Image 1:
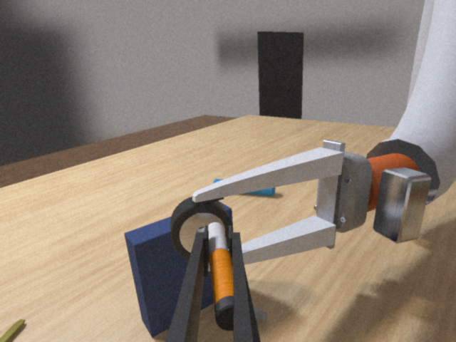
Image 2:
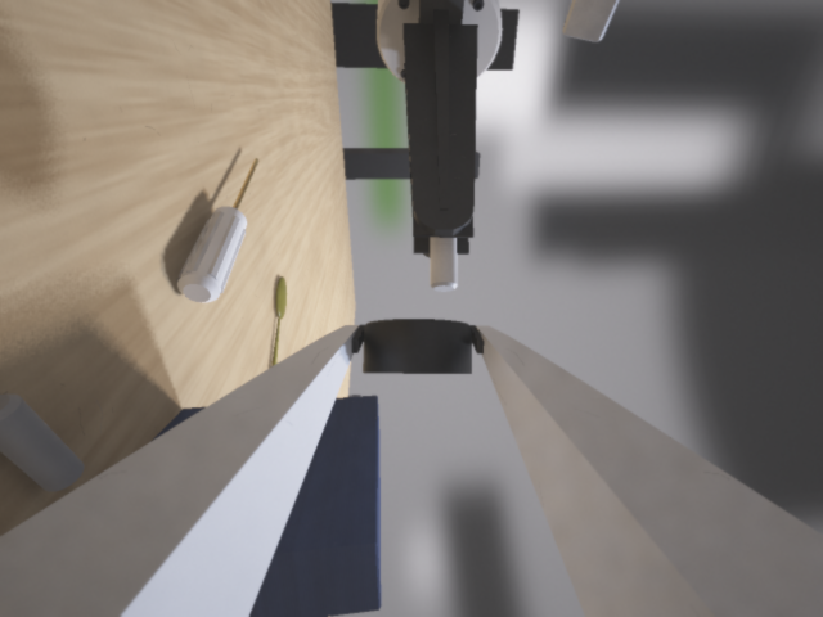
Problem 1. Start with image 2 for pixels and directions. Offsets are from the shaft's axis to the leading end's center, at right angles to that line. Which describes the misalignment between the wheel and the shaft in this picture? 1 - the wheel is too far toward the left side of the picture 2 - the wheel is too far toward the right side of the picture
1

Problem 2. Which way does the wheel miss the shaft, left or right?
left

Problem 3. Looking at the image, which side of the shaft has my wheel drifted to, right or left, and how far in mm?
Left, 9 mm

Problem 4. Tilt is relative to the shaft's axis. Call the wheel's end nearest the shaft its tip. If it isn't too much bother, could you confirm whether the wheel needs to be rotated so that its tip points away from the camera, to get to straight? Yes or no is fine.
Yes

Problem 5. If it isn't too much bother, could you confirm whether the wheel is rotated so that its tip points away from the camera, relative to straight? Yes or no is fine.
No

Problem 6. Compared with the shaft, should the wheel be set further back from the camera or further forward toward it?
Further forward
